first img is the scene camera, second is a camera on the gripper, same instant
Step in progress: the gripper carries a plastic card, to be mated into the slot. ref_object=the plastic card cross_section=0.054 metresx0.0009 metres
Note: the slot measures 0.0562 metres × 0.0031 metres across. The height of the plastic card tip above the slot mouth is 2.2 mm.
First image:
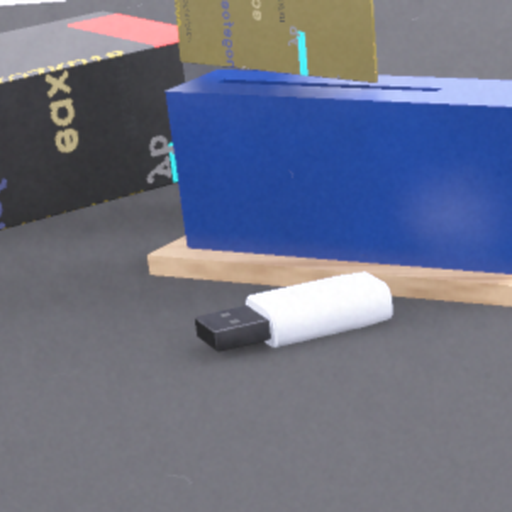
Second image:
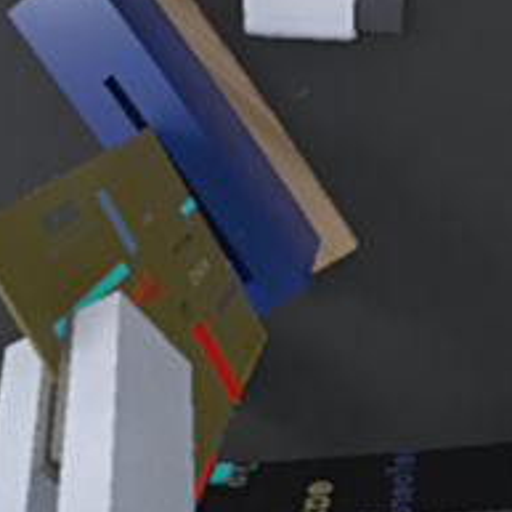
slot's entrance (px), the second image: (180, 180)
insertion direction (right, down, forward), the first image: [0.08, 0.90, 0.43]
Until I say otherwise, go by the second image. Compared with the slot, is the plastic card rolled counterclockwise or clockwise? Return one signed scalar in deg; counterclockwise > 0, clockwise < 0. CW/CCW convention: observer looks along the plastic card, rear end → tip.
-5
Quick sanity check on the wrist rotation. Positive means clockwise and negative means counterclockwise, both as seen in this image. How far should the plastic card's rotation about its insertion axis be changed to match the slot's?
-5°
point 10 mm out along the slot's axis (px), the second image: (169, 192)
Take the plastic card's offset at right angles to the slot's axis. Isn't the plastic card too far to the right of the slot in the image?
Yes
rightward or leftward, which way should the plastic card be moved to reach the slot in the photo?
leftward
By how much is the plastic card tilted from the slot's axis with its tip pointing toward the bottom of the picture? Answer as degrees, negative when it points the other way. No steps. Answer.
1
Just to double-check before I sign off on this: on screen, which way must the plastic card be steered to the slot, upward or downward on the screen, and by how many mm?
Upward, 10.8 mm
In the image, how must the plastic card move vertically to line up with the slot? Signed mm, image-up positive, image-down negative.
+10.8 mm
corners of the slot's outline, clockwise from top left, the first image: (215, 82), (223, 79), (442, 88), (435, 91)
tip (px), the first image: (277, 72)
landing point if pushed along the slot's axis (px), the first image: (278, 82)
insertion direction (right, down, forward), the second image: [0.31, -0.39, 0.87]
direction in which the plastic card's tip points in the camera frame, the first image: [0.04, 0.90, 0.44]
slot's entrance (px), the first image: (326, 85)
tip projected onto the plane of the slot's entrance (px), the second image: (211, 230)
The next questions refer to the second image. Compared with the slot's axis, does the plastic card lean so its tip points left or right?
right
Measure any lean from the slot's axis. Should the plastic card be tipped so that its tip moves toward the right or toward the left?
Its tip should move toward the left.
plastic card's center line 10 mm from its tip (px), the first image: (273, 26)
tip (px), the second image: (209, 233)
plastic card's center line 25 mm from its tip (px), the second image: (179, 266)
